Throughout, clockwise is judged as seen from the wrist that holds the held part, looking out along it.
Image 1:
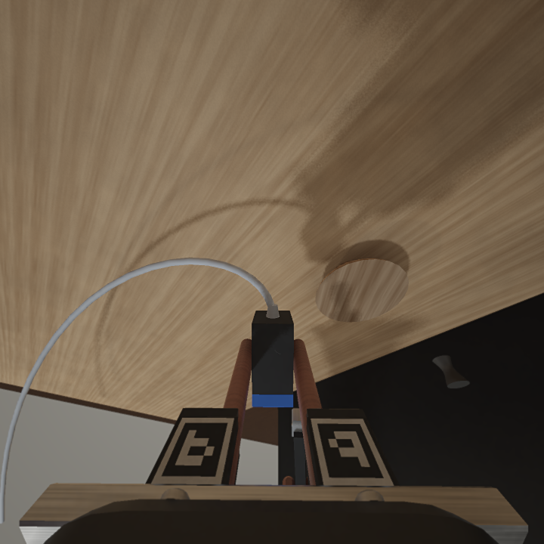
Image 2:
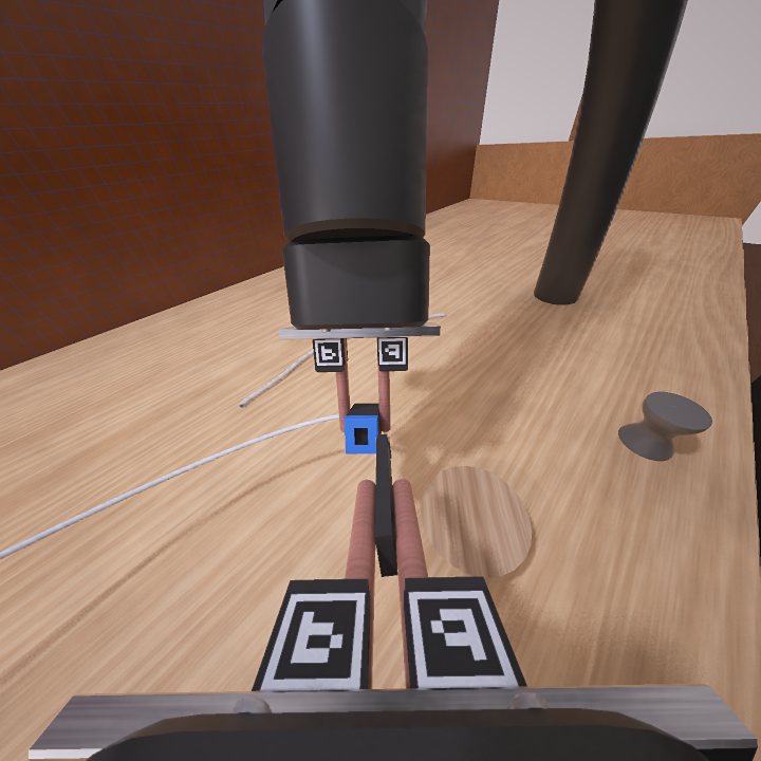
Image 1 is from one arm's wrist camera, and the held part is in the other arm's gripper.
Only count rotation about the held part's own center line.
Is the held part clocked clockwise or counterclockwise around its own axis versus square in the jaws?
counterclockwise
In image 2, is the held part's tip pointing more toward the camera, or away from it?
away
